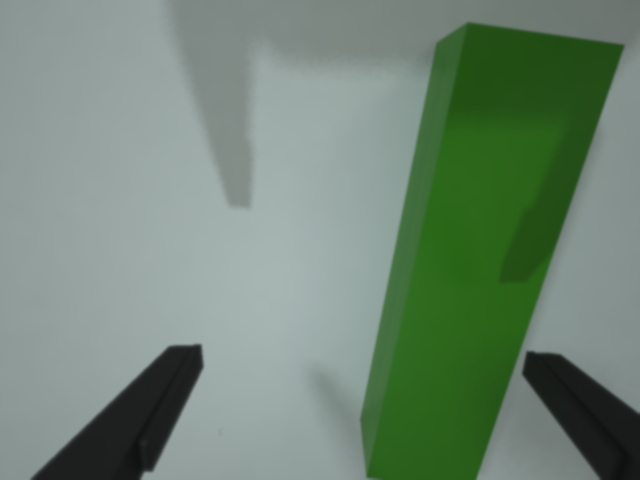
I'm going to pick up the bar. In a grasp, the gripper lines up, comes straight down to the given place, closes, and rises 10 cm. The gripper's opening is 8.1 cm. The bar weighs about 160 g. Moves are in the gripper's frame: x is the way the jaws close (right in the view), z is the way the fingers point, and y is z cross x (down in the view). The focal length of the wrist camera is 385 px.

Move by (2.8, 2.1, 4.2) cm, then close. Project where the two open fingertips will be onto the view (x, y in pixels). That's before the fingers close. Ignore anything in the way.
(317, 338) and (535, 342)

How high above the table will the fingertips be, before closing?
1.3 cm

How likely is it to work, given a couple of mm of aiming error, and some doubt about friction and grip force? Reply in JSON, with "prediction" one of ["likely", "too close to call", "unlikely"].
{"prediction": "likely"}
